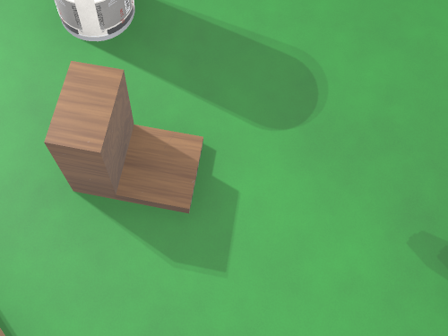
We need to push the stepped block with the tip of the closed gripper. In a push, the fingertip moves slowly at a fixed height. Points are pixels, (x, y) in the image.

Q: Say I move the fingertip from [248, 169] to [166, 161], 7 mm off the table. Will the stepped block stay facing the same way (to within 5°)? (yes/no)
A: yes
